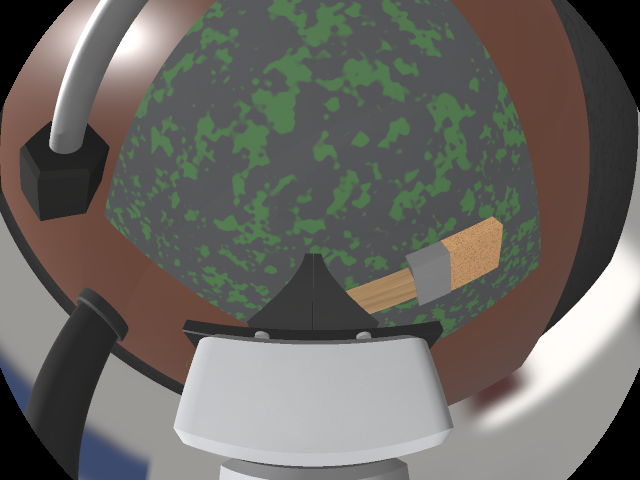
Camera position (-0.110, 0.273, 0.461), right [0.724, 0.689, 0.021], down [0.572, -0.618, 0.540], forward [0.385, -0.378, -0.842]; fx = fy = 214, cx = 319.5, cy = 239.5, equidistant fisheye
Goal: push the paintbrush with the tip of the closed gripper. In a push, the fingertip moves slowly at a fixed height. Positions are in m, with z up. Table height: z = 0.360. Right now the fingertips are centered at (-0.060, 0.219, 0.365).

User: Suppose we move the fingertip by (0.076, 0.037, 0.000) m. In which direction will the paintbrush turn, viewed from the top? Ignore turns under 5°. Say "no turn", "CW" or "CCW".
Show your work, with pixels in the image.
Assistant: The push goes from (313, 257) to (428, 283).
In the image, it goes mostly right.
The center of mass is at (412, 282).
The push's line passes through the center of mass.
Pushing right, through the center of mass, slides it with almost no turn.
Answer: no turn

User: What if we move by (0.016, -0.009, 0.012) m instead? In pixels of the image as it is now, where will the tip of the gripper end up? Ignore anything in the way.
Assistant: (323, 294)
